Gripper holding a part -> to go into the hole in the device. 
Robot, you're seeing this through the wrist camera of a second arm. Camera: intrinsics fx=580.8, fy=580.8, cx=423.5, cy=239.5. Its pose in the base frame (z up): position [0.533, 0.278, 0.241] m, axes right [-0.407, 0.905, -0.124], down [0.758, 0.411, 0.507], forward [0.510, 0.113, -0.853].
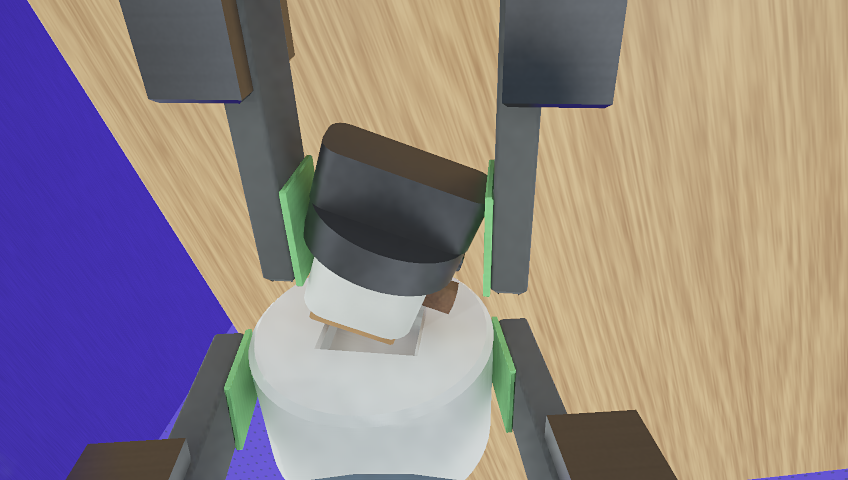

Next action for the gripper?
Swing the part's rear end 18° left and 12° farther from the camera, pivoting on its tip. Shift the part 4 mm right and 1 mm closer to the camera. Then slide it straight in.

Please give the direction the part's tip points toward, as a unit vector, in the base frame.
[0.99, 0.09, -0.13]

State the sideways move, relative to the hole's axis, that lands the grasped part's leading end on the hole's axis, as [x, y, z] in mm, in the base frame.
[-1.7, 3.4, 0.3]

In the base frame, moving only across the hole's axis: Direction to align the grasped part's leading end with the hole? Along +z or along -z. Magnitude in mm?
0 mm
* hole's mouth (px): (373, 325)
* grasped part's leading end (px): (357, 310)
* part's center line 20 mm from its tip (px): (377, 256)
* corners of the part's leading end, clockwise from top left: (327, 279), (400, 303), (390, 345), (310, 318)
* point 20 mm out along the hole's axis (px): (366, 262)
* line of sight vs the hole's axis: 50°
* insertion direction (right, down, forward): [0.04, 0.84, 0.54]
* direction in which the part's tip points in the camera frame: [-0.30, 0.72, 0.63]
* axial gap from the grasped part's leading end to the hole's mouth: 4 mm
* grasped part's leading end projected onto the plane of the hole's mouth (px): (359, 324)
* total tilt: 21°
